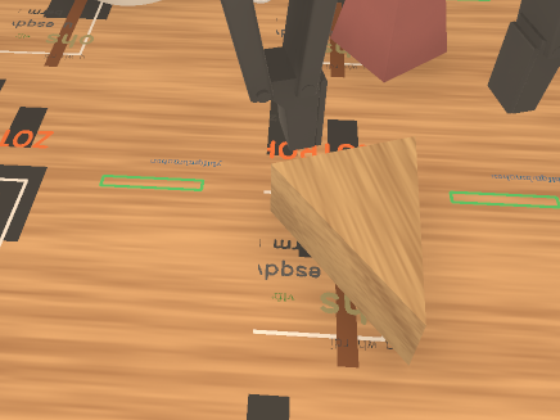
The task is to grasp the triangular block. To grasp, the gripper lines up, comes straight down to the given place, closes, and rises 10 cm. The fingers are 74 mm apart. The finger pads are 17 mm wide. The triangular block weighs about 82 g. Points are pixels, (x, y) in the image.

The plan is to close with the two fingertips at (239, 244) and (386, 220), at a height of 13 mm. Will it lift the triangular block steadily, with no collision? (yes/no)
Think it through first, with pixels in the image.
Way in: a finger hits the triangular block at (401, 203).
Answer: no
